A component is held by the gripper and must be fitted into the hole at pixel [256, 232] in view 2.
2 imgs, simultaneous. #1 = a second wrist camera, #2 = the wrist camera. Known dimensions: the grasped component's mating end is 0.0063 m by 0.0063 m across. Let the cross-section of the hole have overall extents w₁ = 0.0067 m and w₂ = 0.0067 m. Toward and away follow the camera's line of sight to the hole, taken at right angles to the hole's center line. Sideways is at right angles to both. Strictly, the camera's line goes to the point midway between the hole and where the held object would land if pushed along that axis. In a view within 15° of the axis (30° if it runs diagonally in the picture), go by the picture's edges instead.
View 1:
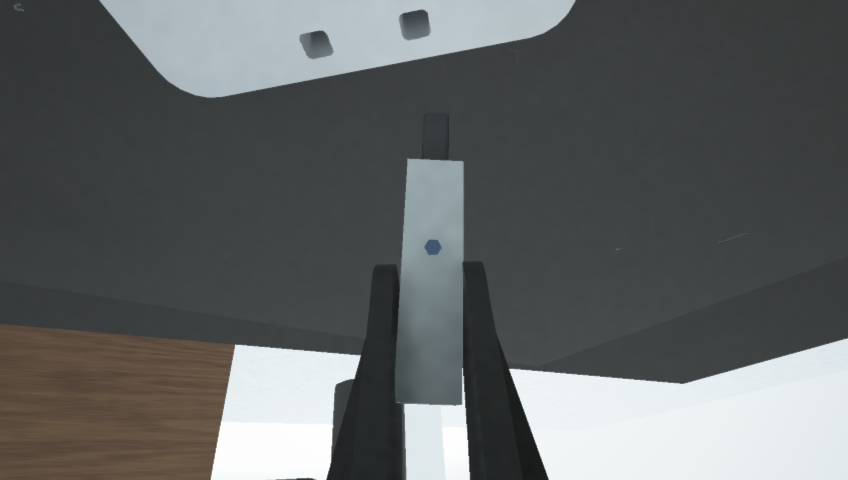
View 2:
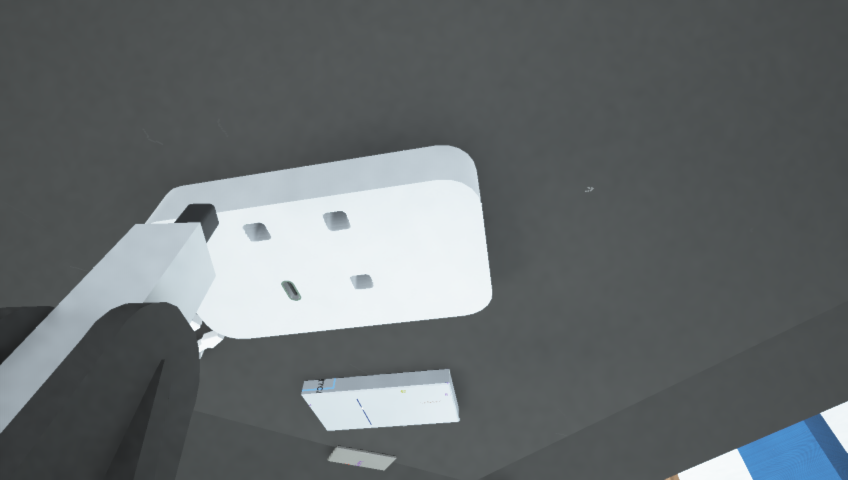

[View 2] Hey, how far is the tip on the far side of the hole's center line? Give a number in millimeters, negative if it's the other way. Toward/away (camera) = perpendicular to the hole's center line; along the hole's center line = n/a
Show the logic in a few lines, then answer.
View 2: tip at (203, 214), hole at (256, 232)
View 1: tip at (436, 120), hole at (414, 25)
Let g be the gap along the axis, d the offset away from view 2's camera, and s the offset to the right in view 2
s ≈ -13.2 mm
In view 2 it looks 0.6 mm out along the axis: 0.72 g + 0.69 d + 0.05 s = 0.6
In view 1 it looks 21.2 mm out along the axis: 0.53 g - 0.67 d - 0.52 s = 21.2
Solving: g = 12.7 mm, d = -11.4 mm
Final answer: -11.4

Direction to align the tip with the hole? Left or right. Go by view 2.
Right

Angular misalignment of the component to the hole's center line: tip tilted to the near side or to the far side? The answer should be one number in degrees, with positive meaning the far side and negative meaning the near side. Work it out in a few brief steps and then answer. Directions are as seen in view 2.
If it were straight, the component would be seen about 46° from end-on
It's seen about 35° from end-on
Its back end leans 46 - 35 = 11° to the near side, so its tip points to the far side
Final answer: 11

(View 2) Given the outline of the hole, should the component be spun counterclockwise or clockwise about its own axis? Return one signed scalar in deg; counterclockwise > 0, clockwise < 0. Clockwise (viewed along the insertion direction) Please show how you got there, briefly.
Across its tip, its midline runs from (190, 215) to (217, 214)
Matched to the hole, that would run from (191, 217) to (216, 212)
So it's rolled about 12° clockwise
Final answer: 12

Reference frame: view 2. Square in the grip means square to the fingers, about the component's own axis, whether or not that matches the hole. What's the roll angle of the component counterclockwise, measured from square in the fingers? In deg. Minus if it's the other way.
-3
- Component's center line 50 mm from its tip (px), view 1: (429, 323)
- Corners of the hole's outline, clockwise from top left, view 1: (397, 14), (426, 8), (431, 35), (403, 41)
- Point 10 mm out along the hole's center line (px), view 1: (416, 52)
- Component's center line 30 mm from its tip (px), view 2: (145, 296)
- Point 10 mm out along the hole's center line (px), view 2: (246, 257)
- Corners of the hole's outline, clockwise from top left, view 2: (240, 225), (262, 222), (272, 239), (251, 242)
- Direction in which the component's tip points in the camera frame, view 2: [-0.08, -0.53, 0.84]
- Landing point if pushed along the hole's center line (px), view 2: (222, 183)
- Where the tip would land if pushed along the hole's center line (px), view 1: (432, 86)

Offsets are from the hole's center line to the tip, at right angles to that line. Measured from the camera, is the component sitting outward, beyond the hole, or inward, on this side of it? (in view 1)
Outward

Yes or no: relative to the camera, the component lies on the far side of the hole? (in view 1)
Yes
